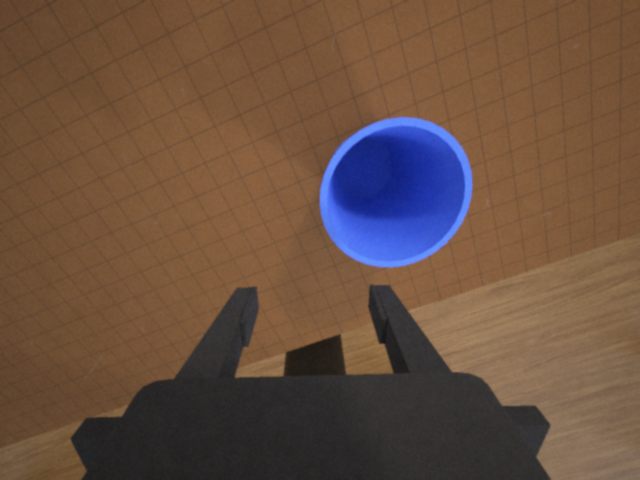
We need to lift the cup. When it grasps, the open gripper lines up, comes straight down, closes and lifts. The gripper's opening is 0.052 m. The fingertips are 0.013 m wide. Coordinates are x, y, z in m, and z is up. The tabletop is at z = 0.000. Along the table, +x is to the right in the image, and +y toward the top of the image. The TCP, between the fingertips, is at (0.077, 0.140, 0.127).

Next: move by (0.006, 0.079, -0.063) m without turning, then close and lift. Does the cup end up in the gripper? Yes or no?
No
